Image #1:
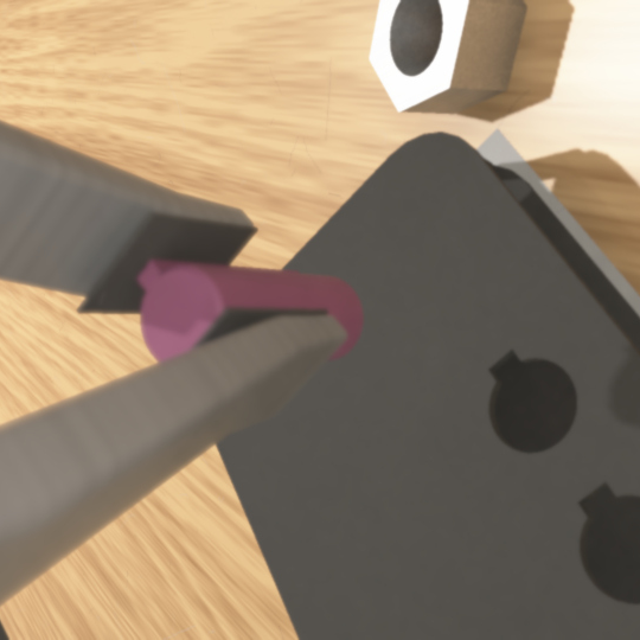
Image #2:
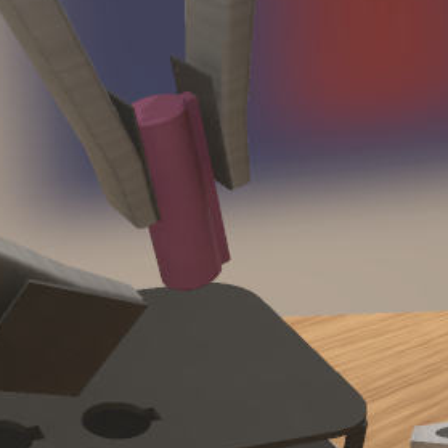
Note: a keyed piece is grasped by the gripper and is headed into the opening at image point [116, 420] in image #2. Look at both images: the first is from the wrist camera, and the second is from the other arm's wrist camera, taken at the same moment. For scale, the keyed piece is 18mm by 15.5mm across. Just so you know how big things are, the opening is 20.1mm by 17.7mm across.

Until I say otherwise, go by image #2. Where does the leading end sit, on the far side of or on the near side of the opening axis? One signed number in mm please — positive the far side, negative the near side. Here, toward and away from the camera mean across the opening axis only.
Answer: 20.3
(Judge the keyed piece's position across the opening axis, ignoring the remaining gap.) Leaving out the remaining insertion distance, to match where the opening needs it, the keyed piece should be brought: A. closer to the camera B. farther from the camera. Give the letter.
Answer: A
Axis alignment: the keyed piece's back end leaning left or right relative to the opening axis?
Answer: left
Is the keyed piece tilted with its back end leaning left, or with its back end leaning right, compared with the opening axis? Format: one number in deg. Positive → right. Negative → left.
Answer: -16
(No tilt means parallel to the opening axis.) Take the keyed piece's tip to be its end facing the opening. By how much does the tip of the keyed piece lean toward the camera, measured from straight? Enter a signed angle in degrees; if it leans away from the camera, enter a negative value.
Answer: -7°
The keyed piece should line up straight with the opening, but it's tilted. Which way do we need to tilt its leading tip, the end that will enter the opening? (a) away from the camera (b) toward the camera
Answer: b
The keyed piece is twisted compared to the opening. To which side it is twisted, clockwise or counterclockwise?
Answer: Counterclockwise
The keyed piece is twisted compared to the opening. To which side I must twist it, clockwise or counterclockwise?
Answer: Clockwise
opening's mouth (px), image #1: (531, 405)
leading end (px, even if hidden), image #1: (326, 318)
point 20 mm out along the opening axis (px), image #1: (473, 385)
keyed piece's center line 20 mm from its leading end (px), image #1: (267, 318)
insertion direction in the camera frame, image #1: [0.70, 0.22, 0.68]
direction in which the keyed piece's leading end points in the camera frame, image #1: [0.57, 0.00, 0.82]
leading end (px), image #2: (192, 275)
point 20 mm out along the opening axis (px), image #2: (119, 349)
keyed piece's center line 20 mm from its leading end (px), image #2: (175, 203)
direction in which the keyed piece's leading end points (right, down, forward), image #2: [0.22, 0.75, 0.63]
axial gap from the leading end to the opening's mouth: 31.4 mm
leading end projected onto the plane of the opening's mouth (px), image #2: (183, 383)
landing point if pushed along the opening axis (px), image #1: (424, 353)
